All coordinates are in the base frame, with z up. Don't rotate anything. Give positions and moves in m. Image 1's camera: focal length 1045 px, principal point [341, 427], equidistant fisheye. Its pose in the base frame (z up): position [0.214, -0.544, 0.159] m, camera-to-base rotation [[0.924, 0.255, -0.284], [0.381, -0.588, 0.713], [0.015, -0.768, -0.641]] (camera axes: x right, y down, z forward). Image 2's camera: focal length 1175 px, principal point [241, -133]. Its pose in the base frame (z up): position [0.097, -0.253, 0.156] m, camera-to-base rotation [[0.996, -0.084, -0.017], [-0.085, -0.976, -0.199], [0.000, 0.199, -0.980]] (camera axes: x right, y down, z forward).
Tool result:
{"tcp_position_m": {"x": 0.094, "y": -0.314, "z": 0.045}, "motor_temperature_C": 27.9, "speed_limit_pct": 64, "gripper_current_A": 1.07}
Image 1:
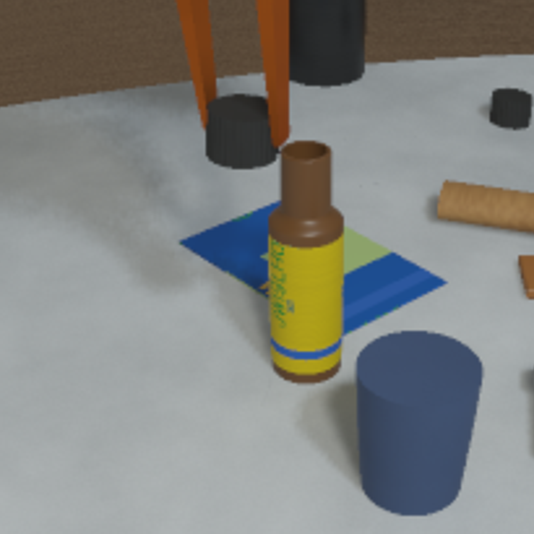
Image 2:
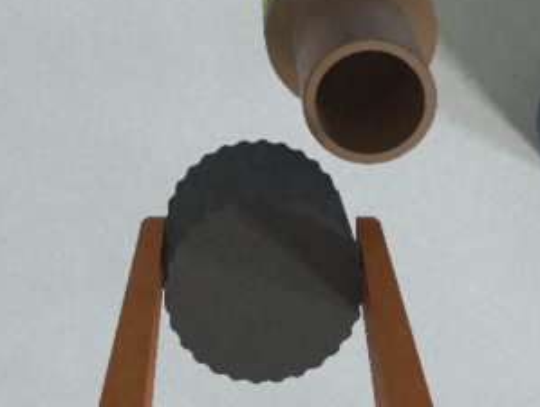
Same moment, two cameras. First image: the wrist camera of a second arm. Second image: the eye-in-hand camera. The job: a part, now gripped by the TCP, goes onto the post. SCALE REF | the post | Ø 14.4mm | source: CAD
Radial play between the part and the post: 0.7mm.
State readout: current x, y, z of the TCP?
{"x": 0.094, "y": -0.314, "z": 0.045}
